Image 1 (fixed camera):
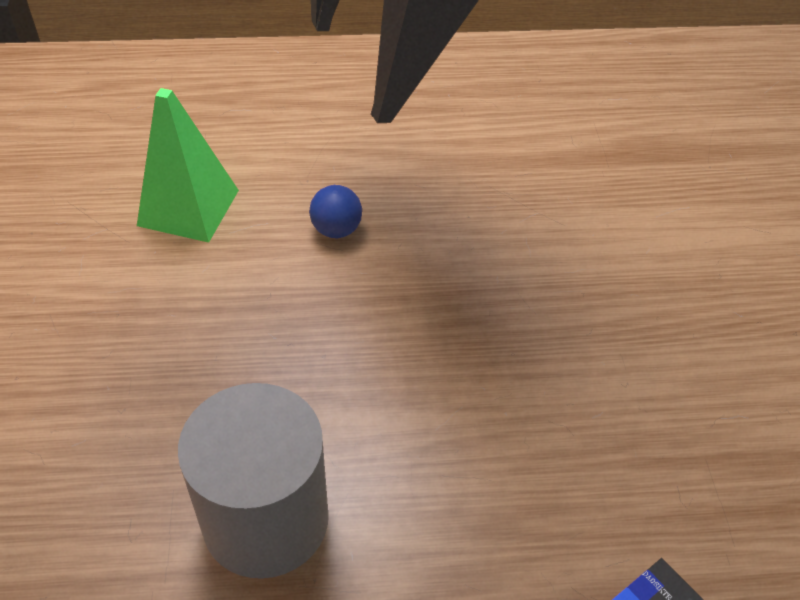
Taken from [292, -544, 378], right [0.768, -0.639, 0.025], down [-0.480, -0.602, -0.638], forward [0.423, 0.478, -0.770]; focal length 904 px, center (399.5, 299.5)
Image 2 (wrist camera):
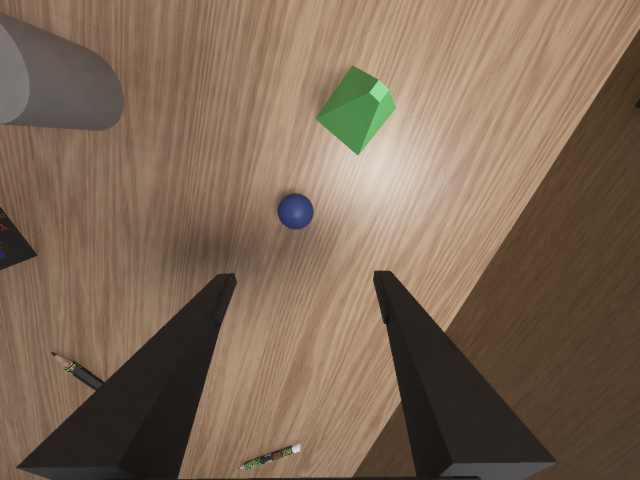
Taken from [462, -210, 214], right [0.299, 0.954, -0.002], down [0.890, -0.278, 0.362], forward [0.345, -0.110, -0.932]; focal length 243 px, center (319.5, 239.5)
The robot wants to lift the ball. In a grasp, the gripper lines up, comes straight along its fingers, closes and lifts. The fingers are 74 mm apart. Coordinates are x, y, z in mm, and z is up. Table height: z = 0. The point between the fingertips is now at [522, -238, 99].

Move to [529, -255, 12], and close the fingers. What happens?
The fingers miss it, and close on air.

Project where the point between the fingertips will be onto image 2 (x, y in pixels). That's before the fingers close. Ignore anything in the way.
[295, 239]

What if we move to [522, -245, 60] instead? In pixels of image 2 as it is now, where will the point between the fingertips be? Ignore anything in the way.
[299, 250]

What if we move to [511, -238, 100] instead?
[297, 259]

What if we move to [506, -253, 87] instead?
[271, 249]

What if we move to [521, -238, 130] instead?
[298, 311]
